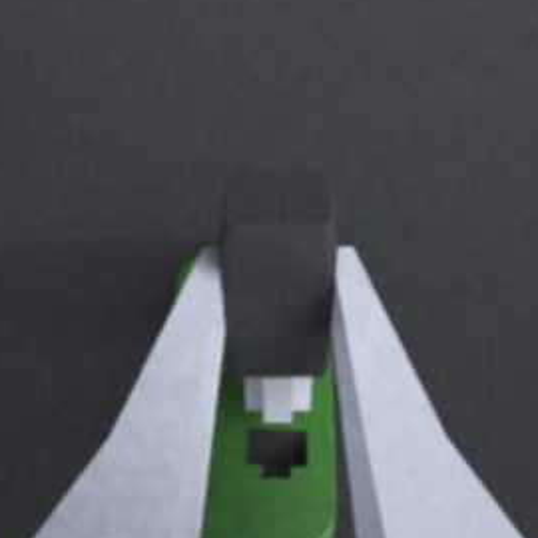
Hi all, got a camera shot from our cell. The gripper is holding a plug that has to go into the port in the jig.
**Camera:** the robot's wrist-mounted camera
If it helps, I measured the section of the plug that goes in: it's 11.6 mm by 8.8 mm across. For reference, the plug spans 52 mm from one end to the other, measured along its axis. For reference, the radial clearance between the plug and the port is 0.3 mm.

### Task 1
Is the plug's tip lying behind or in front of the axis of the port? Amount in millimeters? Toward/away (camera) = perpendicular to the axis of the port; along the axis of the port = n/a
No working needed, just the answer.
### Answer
Behind, 3.5 mm

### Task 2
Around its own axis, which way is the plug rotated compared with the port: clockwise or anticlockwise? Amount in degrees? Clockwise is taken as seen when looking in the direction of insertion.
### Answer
Anticlockwise, 2°

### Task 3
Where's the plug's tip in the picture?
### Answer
x=278, y=394

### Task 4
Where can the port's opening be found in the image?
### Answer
x=277, y=447

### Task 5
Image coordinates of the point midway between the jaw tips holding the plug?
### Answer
x=278, y=276

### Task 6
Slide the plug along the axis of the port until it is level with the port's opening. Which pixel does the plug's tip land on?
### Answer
x=278, y=429
